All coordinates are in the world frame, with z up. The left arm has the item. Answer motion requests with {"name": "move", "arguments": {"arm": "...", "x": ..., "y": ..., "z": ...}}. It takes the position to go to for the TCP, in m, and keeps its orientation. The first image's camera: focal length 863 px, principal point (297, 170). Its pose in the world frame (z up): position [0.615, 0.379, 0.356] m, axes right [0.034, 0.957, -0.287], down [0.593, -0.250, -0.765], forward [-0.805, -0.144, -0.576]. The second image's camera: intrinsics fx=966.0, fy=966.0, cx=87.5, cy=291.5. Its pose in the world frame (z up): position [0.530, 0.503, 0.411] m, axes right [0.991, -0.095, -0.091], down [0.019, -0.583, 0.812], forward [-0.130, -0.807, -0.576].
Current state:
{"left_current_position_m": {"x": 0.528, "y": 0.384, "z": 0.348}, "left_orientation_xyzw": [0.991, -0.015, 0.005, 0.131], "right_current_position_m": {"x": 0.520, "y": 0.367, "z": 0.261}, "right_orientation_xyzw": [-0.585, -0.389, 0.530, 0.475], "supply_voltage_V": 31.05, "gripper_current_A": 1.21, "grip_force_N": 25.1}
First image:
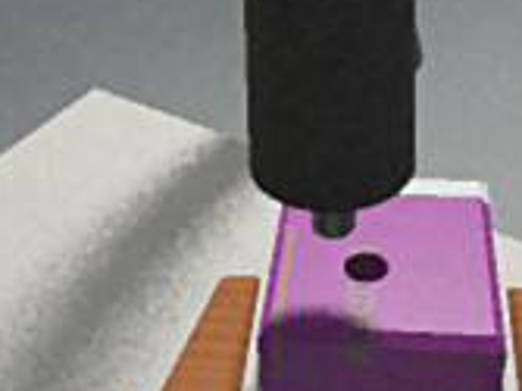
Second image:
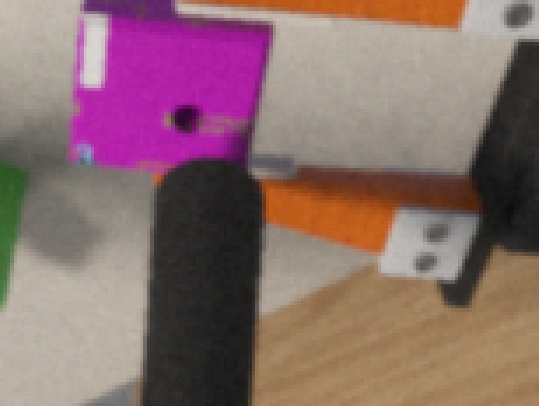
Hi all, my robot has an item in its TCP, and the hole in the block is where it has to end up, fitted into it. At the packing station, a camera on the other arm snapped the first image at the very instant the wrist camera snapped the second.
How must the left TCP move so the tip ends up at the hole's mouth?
{"name": "move", "arguments": {"arm": "left", "x": 0.523, "y": 0.386, "z": 0.335}}
